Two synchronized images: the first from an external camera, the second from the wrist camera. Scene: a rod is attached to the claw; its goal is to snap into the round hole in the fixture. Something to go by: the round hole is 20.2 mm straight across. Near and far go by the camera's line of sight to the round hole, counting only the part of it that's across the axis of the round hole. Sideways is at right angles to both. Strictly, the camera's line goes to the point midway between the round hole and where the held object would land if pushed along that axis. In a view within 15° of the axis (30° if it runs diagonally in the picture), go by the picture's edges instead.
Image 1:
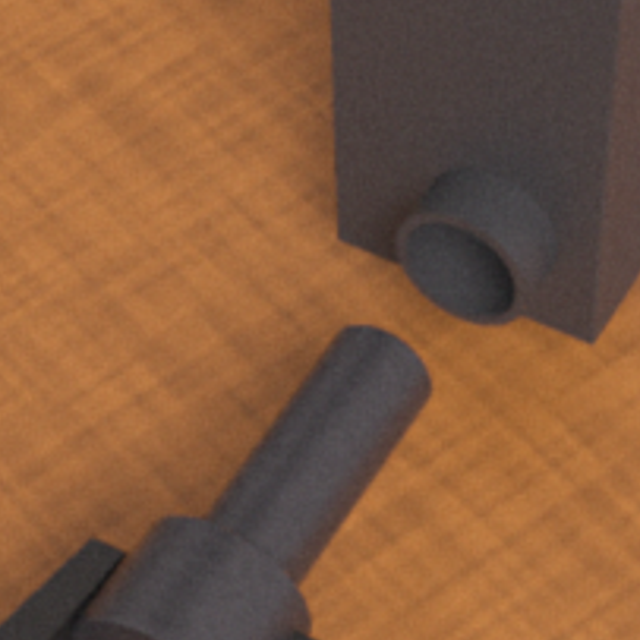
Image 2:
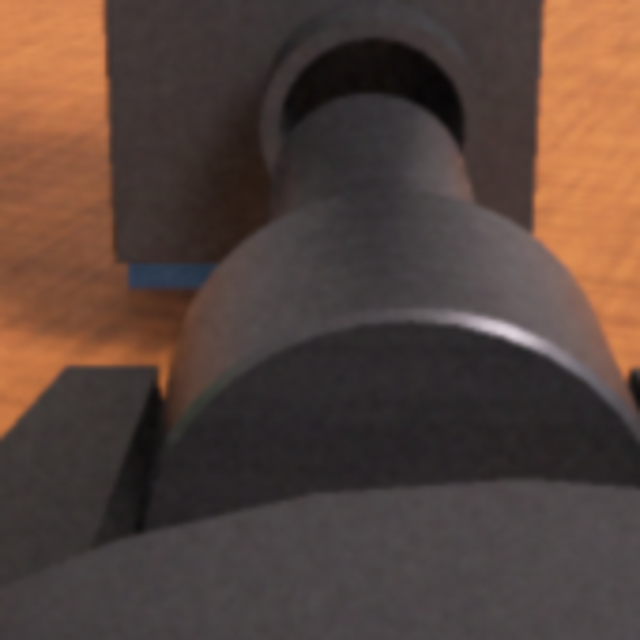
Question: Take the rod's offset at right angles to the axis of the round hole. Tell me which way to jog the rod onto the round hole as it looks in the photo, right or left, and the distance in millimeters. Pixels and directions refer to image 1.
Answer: Right, 1.3 millimeters

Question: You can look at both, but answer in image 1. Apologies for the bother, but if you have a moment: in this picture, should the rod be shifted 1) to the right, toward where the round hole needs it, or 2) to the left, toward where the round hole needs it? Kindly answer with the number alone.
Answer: 1

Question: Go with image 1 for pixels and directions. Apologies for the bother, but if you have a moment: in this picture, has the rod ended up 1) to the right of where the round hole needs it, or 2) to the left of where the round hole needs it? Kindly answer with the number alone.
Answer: 2
